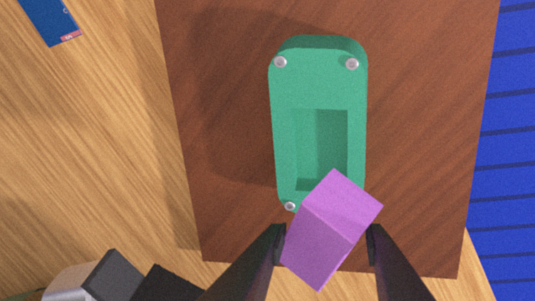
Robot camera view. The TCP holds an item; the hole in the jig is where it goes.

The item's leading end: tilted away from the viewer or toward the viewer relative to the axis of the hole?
toward
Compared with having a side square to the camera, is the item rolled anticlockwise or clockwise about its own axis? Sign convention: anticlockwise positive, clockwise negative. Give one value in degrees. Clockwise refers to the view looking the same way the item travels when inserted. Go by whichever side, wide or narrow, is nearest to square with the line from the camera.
5
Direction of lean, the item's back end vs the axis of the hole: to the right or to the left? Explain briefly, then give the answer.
Leading end at (340, 214)
20 mm back along its center line: (312, 249)
If it were straight, that would be at (335, 249)
The difference has a component of 22.7 px to the left
At about 2.83 px/mm, that's 22.7 / 2.83 = 8.0 mm
Its back end leans asin(8.0 / 20) = 24° that way, so its leading end points to the right
So: left
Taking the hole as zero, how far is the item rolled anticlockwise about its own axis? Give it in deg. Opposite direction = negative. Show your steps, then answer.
Across its leading end, its midline runs from (319, 198) to (362, 231)
Matched to the hole, that would run from (317, 205) to (364, 224)
So it's rolled about 25° clockwise
So: -25
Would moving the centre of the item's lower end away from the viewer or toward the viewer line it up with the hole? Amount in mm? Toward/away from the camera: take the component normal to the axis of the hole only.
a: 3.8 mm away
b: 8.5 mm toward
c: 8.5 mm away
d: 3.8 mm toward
d
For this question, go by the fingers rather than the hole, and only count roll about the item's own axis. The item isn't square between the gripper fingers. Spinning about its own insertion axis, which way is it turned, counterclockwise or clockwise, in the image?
clockwise
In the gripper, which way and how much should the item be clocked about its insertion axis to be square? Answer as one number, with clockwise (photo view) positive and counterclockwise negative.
-22°
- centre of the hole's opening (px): (319, 152)
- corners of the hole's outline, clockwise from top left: (290, 107), (347, 110), (347, 193), (295, 190)
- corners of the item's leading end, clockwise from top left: (335, 168), (382, 204), (345, 255), (305, 223)
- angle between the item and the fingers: 41°
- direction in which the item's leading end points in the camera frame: [0.53, -0.54, 0.66]
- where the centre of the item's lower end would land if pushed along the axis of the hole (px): (348, 165)
